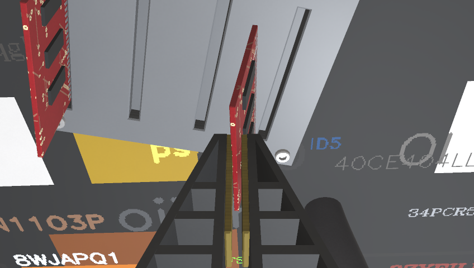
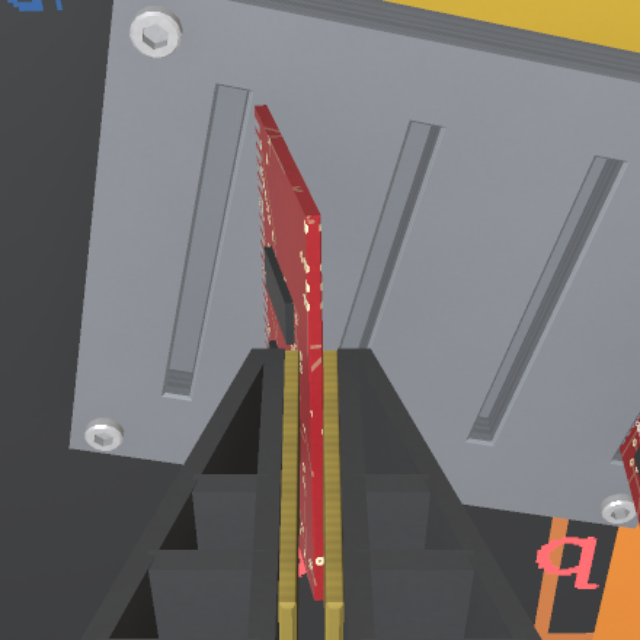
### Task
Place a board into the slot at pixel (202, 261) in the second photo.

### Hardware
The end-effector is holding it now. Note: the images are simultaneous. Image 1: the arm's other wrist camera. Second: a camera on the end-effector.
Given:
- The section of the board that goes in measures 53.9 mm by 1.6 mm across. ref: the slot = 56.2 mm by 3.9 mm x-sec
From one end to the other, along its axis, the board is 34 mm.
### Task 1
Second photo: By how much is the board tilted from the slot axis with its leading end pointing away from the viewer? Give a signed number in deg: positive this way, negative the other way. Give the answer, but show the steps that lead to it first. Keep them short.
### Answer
Leading end at (268, 290)
30 mm back along its center line: (310, 410)
If it were straight, that would be at (260, 449)
The difference has a component of 36.2 px toward the viewer
At about 5.76 px/mm, that's 36.2 / 5.76 = 6.3 mm
Its tail end leans asin(6.3 / 30) = 12° that way, so its leading end points away from the viewer
Answer: 12
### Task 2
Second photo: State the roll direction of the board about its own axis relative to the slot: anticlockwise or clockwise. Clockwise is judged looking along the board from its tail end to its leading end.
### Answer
Anticlockwise
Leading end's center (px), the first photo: (254, 88)
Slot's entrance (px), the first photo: (280, 81)
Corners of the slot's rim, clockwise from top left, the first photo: (298, 8), (310, 10), (266, 140), (256, 138)
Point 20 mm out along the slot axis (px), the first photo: (285, 116)
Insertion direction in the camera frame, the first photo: [0.00, -0.65, 0.76]
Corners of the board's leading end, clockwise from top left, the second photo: (254, 110), (266, 109), (280, 440), (269, 441)
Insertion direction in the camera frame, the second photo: [0.00, -0.68, 0.73]
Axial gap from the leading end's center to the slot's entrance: 5.3 mm
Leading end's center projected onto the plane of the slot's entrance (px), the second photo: (269, 266)
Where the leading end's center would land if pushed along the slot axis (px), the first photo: (253, 79)
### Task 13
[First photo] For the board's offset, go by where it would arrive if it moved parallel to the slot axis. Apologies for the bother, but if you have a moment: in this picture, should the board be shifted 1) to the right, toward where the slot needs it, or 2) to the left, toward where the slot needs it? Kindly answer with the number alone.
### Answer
1
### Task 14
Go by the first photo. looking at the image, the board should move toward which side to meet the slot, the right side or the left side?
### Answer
the right side
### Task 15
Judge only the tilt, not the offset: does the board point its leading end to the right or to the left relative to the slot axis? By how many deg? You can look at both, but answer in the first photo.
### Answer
13° right
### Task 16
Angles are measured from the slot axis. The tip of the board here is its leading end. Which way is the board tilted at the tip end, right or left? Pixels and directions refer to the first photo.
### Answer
Right
